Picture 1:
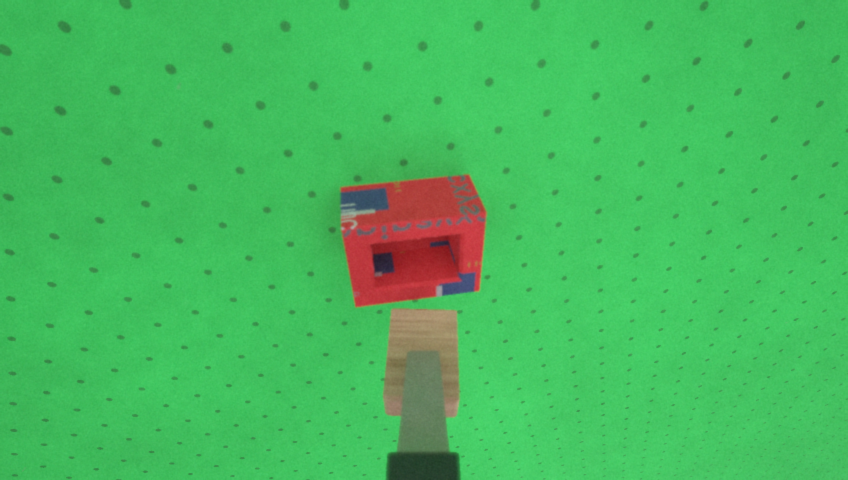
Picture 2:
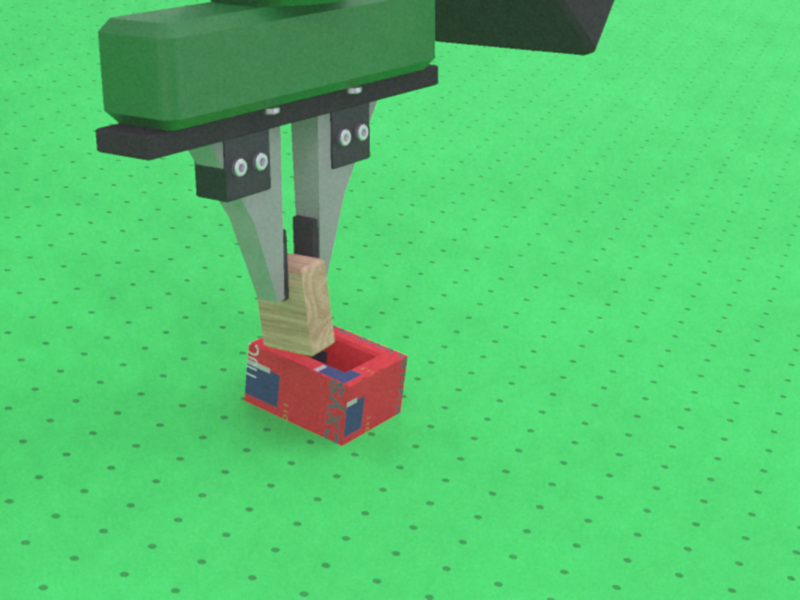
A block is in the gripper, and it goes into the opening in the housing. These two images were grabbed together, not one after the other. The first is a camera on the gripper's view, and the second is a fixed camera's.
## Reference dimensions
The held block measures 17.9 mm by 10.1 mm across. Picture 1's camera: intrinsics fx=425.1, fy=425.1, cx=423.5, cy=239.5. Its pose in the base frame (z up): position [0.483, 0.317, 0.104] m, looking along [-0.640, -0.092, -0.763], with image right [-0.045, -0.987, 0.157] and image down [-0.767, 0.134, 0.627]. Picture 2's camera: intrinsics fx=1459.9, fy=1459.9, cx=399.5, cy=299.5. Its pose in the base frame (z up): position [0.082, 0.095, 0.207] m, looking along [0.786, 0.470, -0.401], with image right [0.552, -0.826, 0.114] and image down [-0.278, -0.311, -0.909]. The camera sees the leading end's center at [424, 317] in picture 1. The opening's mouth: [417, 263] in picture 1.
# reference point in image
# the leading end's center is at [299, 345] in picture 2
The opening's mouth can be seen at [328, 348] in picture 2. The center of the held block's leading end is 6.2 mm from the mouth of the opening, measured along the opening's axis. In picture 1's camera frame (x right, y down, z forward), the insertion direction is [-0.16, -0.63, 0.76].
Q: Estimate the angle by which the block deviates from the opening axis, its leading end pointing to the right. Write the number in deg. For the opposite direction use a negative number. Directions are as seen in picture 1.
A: 11
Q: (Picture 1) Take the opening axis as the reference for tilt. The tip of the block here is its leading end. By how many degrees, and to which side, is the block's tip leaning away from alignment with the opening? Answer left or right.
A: 11 degrees, right
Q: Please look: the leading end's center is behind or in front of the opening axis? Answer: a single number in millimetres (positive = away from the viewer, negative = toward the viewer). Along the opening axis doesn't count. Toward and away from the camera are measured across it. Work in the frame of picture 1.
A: 15.3
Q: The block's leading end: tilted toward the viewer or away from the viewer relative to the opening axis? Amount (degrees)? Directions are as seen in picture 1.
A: 5° toward
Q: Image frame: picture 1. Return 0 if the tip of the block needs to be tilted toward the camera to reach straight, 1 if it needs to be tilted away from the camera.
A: 1
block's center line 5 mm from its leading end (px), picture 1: [423, 332]
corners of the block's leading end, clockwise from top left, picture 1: [395, 308], [453, 309], [451, 326], [396, 324]
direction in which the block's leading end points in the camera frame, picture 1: [0.03, -0.71, 0.70]
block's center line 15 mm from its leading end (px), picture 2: [292, 297]
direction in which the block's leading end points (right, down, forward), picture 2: [0.10, 0.92, 0.38]
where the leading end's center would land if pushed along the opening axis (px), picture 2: [297, 365]
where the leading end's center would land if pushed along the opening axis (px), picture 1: [420, 301]
